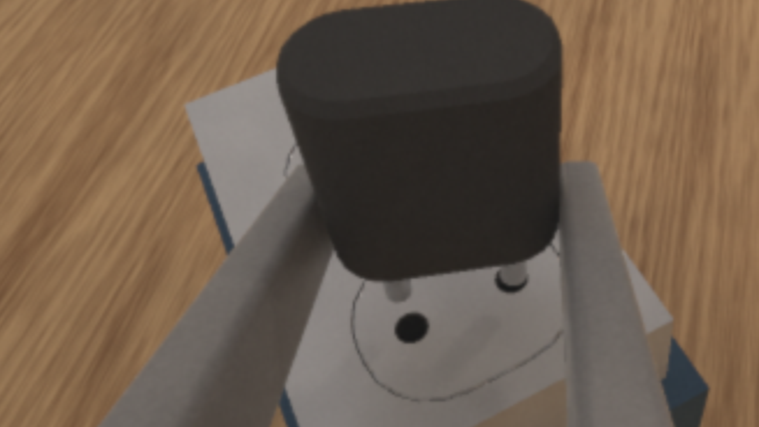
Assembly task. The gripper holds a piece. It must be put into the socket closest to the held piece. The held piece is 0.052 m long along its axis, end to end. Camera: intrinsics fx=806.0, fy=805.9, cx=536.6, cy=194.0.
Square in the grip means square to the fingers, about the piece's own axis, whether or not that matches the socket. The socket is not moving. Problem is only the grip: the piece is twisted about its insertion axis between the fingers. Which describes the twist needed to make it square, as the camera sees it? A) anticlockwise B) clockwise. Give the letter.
B

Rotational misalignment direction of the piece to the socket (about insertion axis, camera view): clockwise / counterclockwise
clockwise

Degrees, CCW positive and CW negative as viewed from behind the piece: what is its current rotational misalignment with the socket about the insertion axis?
-18°

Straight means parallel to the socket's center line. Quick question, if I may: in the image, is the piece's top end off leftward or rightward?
It is off 4° rightward.
